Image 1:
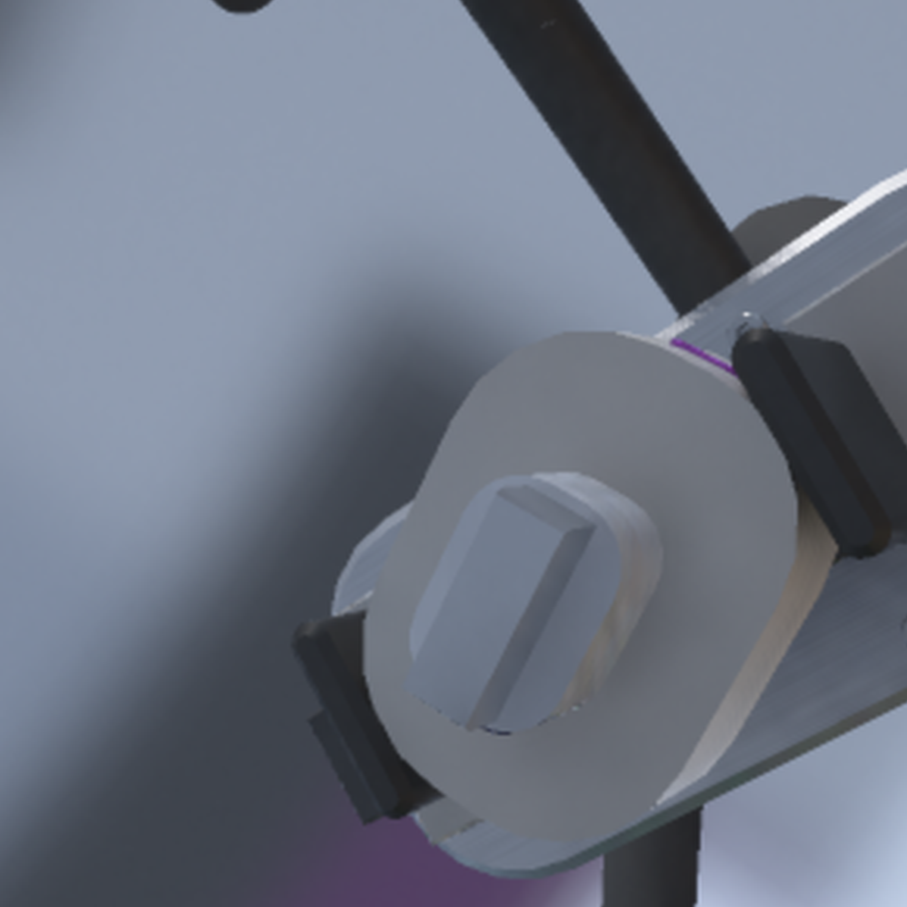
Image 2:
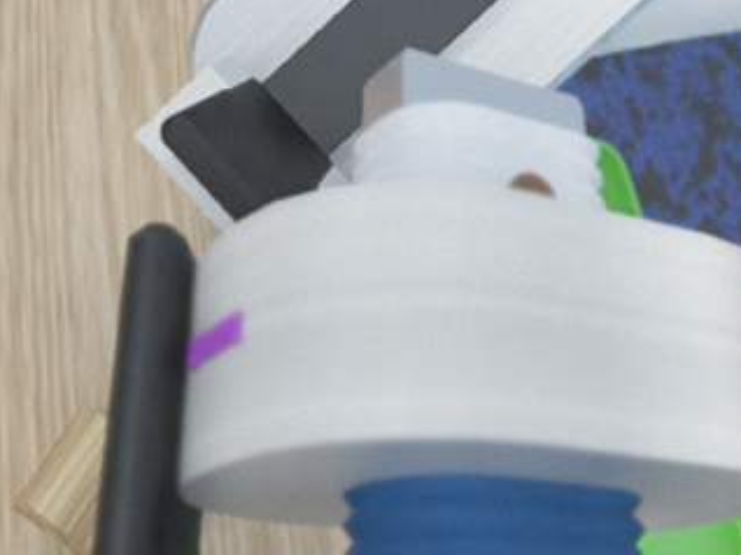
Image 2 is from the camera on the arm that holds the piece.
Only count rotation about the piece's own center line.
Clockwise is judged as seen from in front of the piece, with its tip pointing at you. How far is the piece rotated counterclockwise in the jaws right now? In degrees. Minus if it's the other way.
31
